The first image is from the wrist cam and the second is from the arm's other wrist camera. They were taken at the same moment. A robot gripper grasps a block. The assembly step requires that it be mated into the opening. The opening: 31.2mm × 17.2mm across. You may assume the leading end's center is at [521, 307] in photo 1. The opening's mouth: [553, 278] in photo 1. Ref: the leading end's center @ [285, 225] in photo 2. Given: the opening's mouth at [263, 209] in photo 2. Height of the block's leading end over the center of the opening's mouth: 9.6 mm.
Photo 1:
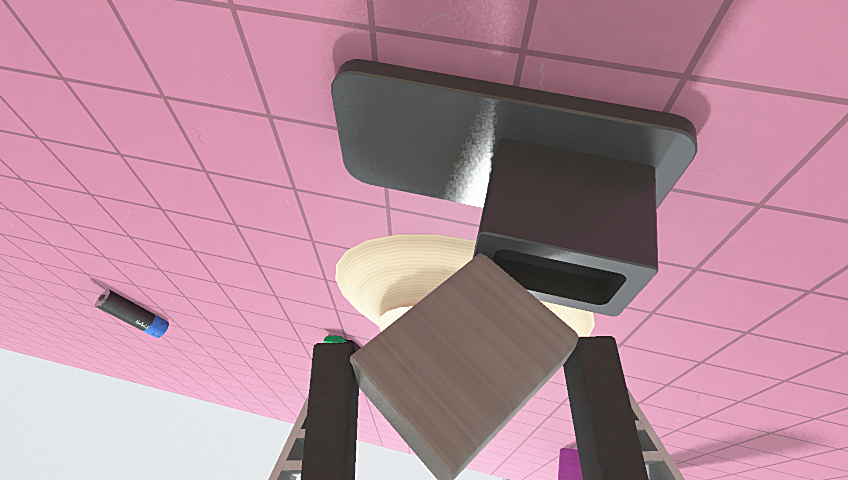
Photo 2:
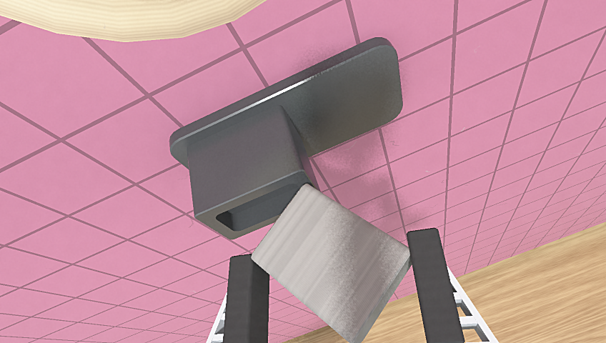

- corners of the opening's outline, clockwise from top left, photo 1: [496, 247], [630, 275], [605, 306], [486, 280]
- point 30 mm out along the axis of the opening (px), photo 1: [540, 398]
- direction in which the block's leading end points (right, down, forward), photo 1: [0.73, -0.54, 0.42]
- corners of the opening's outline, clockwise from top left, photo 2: [212, 216], [294, 181], [309, 201], [235, 232]
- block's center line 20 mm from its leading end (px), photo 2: [331, 259]
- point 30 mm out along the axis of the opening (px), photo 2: [283, 290]
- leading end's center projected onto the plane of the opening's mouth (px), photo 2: [279, 201]
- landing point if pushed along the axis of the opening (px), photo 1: [526, 273]

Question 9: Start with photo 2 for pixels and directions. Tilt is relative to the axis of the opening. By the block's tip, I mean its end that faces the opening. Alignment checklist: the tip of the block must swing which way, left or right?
right

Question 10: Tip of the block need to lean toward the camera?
Yes

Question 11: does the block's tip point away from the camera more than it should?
yes

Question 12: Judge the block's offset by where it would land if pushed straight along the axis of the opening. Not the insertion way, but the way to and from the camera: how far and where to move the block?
2 mm farther from the camera

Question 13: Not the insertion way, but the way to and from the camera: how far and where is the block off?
2 mm too close to the camera
